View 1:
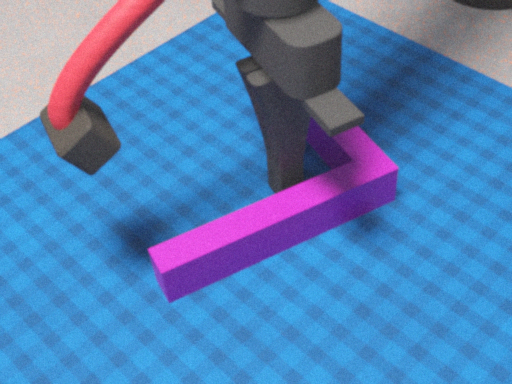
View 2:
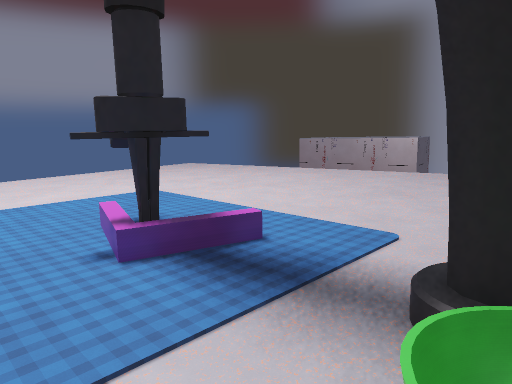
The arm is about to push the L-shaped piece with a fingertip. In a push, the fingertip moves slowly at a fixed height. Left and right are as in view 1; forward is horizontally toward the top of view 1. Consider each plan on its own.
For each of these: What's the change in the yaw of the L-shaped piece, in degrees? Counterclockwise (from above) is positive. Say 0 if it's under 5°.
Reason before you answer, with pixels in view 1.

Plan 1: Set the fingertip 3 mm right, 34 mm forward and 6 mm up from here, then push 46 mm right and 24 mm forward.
Center of mass: (296, 172)
Path: (288, 143) to (357, 115)
Looking along the push, its line passes 27 mm left of the center of mass.
Pushing on the left turns it clockwise.
Answer: -11

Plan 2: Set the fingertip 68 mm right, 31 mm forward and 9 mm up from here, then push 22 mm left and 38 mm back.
Center of mass: (296, 172)
Path: (392, 138) to (362, 184)
Looking along the push, its line passes 40 mm left of the center of mass.
Pushing on the left turns it clockwise.
Answer: -10
